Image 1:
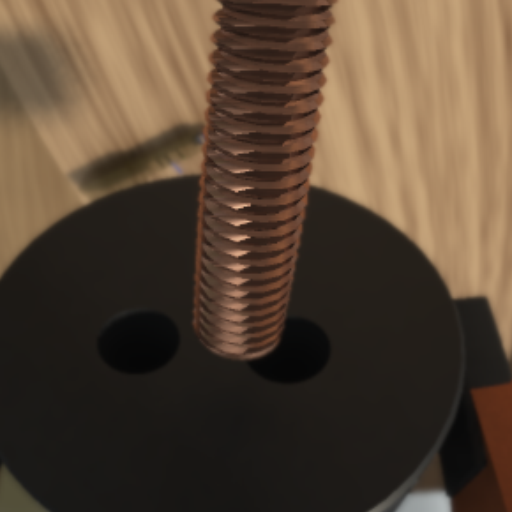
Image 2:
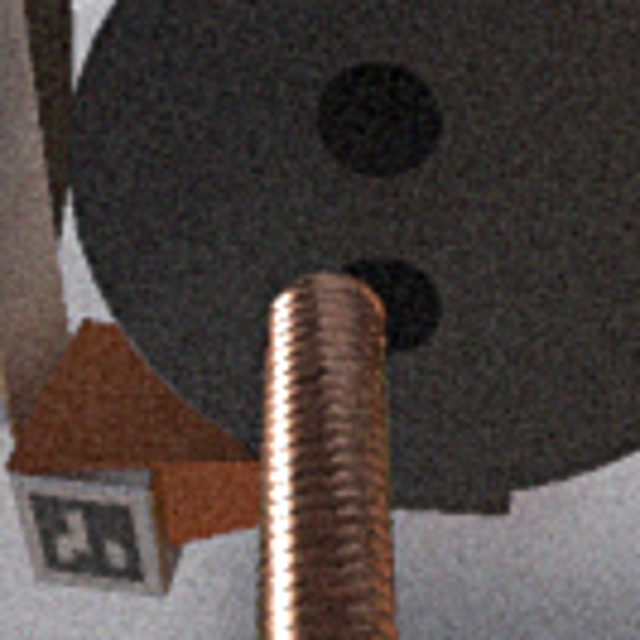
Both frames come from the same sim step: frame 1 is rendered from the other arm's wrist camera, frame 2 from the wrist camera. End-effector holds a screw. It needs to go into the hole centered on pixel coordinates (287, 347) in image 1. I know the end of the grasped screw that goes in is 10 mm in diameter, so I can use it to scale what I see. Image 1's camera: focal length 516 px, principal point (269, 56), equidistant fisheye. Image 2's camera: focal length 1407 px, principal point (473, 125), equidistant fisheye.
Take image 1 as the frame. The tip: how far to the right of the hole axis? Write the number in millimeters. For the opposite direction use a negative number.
-5.8
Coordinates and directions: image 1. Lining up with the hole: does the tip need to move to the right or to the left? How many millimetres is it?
Right, 5.8 mm
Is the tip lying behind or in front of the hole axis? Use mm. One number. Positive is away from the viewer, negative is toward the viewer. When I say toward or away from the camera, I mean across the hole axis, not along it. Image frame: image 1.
-3.7
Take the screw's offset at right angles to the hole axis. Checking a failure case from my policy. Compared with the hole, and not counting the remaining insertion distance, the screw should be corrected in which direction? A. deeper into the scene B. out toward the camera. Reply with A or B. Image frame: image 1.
A
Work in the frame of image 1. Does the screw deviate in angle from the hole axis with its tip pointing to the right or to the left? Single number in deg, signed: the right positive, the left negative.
-7
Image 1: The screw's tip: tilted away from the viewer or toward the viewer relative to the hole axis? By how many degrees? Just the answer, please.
Toward, 6°
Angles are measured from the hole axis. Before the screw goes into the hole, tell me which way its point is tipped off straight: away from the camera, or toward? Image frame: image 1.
Toward
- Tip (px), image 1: (237, 328)
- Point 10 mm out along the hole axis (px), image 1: (288, 301)
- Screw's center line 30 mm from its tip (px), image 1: (266, 76)
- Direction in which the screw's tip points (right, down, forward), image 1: [-0.11, 0.95, 0.30]
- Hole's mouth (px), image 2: (382, 307)
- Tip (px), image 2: (326, 313)
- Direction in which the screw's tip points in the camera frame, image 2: [-0.08, -0.54, 0.83]
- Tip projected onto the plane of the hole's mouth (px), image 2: (338, 254)
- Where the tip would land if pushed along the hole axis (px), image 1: (241, 371)
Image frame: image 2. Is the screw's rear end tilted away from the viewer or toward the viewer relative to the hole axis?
Away
